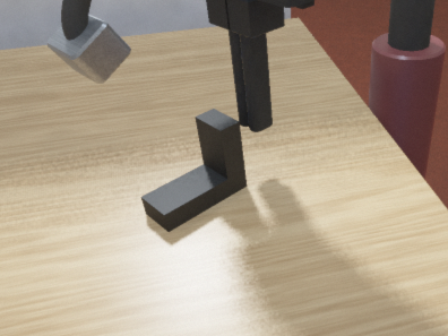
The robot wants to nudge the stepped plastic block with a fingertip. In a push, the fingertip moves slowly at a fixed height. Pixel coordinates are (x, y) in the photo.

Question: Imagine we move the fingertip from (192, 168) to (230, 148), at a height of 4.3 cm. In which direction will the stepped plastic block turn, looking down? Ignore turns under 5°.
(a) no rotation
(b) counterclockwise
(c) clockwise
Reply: b

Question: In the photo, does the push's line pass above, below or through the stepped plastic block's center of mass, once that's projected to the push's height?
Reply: Below it

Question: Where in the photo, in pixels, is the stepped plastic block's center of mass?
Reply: (205, 173)

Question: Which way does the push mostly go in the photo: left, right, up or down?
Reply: right
